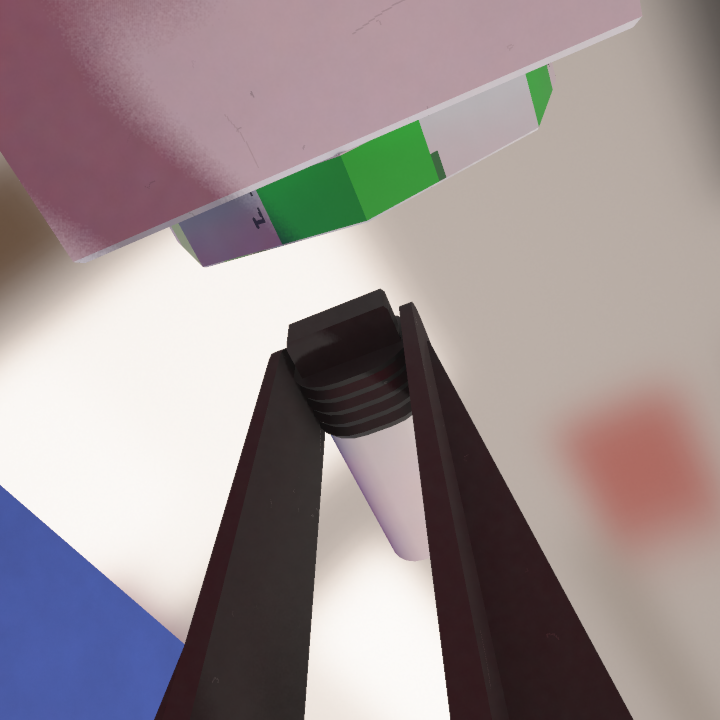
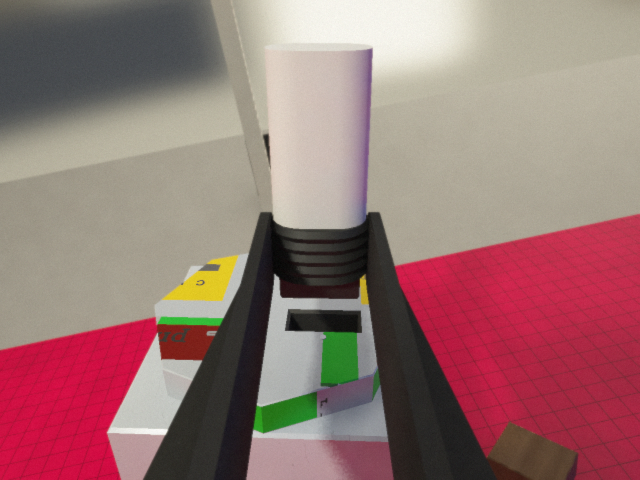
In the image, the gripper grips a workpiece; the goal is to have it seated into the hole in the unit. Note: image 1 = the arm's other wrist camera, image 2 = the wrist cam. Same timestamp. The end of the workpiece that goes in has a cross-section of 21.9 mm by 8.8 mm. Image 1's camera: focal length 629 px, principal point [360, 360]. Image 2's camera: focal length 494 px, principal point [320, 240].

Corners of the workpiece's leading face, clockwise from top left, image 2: [285, 282], [356, 283], [357, 299], [282, 298]
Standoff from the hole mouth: 21.5 mm

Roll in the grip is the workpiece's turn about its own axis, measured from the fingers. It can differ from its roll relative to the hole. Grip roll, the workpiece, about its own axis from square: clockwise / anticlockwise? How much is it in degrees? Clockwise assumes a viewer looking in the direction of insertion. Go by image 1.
Clockwise, 2 degrees
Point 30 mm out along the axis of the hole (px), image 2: [324, 241]

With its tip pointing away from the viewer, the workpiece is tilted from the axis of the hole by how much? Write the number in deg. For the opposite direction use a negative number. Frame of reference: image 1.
-2

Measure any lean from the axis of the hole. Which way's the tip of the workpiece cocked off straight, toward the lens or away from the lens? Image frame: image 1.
Toward
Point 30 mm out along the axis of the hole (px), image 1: [345, 323]

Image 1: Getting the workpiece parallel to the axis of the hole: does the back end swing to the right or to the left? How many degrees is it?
Left, 1 degree
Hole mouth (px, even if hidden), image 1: [289, 202]
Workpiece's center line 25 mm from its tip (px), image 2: [319, 209]
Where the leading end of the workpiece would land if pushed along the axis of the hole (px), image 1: [288, 218]
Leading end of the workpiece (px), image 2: [320, 290]
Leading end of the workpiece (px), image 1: [334, 315]
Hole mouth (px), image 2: [323, 320]

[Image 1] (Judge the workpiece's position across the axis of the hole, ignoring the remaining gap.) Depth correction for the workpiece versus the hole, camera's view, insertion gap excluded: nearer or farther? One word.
farther

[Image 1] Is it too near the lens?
Yes
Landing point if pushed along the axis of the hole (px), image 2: [320, 348]
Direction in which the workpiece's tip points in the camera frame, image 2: [0.00, 0.89, 0.45]
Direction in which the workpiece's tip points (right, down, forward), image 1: [-0.38, -0.79, -0.48]
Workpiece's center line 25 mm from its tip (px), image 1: [379, 408]

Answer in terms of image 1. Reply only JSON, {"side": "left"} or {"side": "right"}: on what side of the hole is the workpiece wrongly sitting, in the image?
{"side": "left"}

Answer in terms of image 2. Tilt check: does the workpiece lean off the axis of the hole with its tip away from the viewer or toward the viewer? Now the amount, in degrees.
Toward, 2 degrees

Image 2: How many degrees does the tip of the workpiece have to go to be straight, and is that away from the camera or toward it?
2°, away from the camera
